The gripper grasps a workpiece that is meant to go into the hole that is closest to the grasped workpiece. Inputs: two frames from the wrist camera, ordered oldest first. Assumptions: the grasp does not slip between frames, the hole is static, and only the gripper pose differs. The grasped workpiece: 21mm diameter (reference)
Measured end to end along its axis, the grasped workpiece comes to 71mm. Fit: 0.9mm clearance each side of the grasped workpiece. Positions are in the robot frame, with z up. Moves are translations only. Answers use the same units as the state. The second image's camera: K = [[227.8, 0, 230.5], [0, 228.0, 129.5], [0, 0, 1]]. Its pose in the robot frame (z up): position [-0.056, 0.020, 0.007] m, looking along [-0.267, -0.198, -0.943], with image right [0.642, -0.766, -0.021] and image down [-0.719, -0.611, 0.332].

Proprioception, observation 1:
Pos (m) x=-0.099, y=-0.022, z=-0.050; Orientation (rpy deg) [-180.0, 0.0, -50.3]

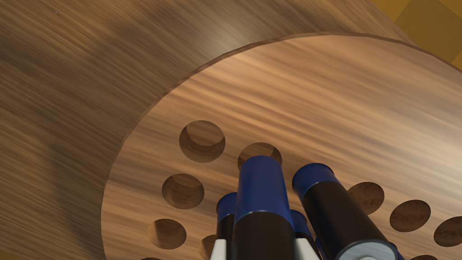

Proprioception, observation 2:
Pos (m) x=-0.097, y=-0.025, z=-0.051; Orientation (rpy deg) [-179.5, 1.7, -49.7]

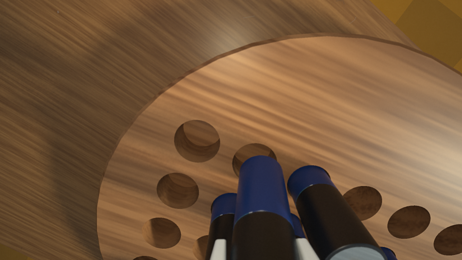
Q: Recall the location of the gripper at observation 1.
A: x=-0.099, y=-0.022, z=-0.050

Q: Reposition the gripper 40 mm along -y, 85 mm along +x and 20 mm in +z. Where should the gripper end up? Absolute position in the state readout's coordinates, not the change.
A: x=-0.012, y=-0.065, z=-0.031
